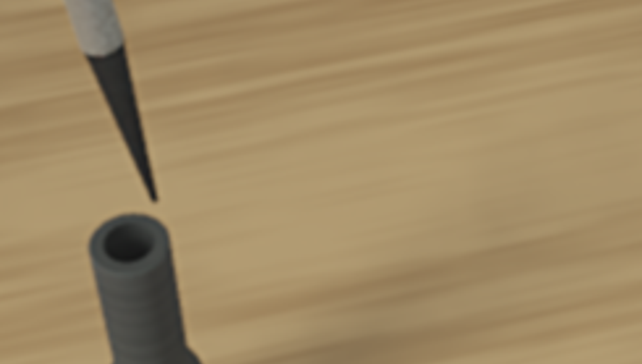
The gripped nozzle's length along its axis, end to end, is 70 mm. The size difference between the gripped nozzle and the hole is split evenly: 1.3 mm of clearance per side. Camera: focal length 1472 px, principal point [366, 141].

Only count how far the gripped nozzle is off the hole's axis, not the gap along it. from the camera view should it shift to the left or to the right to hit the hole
to the left
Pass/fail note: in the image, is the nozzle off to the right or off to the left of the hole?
Off to the right
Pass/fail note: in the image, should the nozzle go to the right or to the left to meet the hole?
To the left
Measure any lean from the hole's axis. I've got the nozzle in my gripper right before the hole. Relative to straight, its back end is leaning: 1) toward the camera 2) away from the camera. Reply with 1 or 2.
2
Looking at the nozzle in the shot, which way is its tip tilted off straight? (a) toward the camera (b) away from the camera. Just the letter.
a
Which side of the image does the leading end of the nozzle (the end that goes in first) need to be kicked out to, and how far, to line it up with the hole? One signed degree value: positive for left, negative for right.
6°
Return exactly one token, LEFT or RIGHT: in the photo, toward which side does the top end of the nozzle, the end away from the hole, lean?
LEFT
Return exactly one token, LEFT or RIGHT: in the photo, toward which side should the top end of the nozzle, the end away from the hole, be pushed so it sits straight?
RIGHT
